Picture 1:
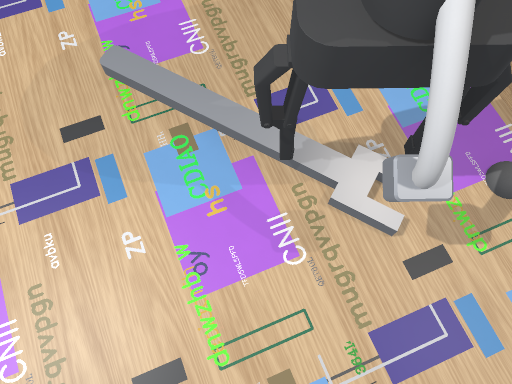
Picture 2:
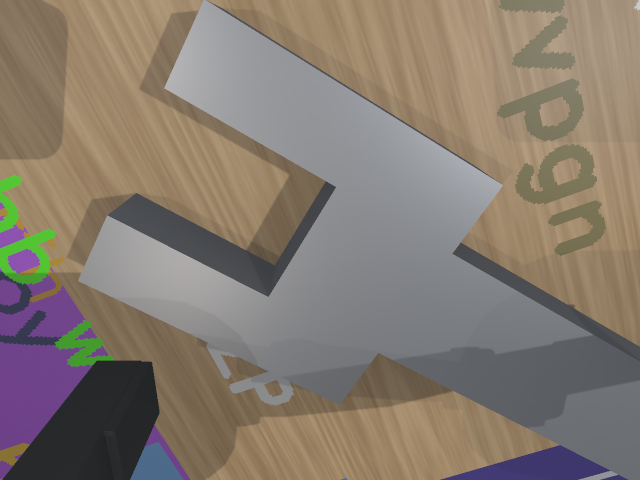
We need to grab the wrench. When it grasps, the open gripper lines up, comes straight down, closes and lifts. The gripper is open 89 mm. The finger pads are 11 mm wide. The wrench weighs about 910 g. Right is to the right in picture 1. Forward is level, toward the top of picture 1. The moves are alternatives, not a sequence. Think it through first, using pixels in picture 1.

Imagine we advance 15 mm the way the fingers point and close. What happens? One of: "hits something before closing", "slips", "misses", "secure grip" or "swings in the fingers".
Open fingertips: [290, 162] and [398, 160]
Their height above the table: 9 mm
Way in: a finger hits the wrench at [290, 158].
Answer: hits something before closing

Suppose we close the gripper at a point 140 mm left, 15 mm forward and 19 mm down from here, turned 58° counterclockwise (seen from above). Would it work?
Open fingertips: [145, 188] and [205, 107]
Their height above the table: 5 mm
Way in: a finger hits the wrench at [209, 104].
Answer: No

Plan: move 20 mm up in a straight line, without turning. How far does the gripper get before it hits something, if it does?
Path of the gripper's tip: [348, 152] to [353, 140]
Height above the table: 24 mm to 44 mm
Nothing is in the way.
Answer: All the way
